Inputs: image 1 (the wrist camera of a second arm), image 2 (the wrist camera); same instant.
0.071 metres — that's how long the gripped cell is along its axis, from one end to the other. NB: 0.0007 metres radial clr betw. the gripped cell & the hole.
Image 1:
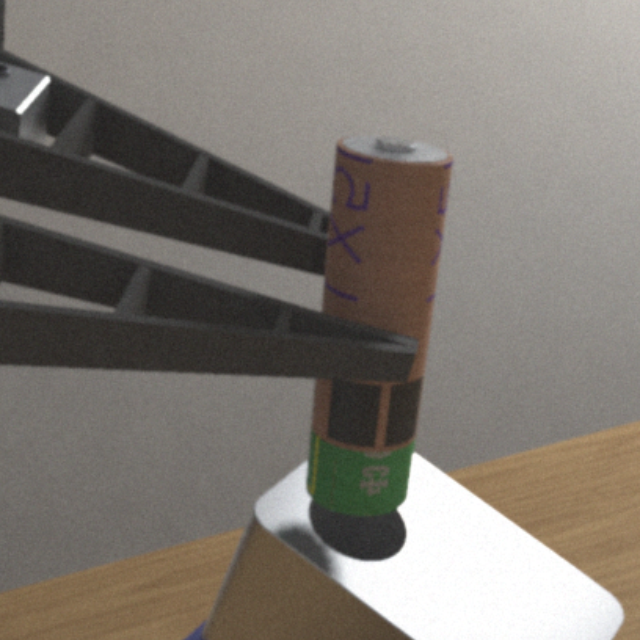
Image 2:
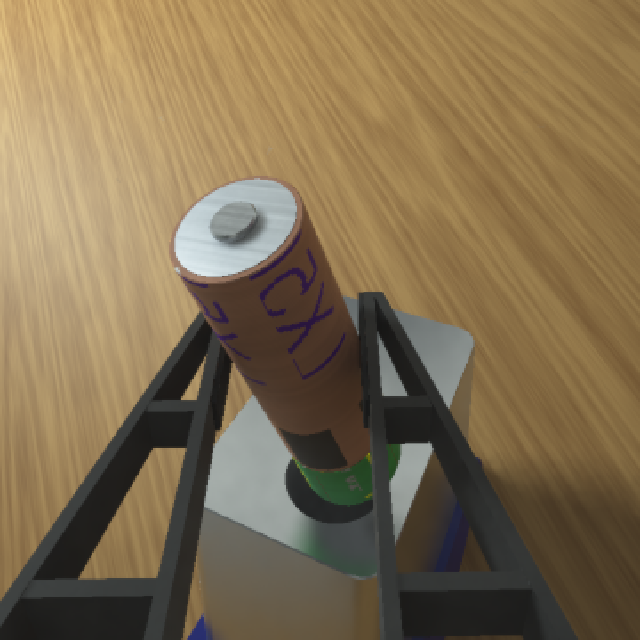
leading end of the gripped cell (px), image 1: [357, 491]
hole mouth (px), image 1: [358, 521]
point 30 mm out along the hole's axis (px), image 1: [408, 422]
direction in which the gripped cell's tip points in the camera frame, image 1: [-0.14, 0.89, 0.43]
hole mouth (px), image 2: [336, 475]
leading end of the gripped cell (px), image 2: [351, 451]
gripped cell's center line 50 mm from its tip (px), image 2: [277, 306]
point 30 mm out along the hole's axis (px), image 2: [333, 367]
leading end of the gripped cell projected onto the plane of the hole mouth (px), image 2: [352, 490]
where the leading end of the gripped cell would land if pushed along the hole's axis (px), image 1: [339, 527]

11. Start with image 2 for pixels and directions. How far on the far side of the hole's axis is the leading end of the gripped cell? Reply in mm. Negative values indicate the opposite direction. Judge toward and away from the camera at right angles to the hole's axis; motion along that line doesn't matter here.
-4

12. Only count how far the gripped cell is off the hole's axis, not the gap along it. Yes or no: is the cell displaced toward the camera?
Yes

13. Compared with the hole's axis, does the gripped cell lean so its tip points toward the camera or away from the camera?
away

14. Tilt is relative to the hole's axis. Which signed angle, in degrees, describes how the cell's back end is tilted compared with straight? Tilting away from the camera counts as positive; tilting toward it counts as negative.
-15°

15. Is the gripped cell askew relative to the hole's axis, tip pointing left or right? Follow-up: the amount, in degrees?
right, 14°

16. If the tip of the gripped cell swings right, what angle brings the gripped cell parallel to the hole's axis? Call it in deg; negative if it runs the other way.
-14
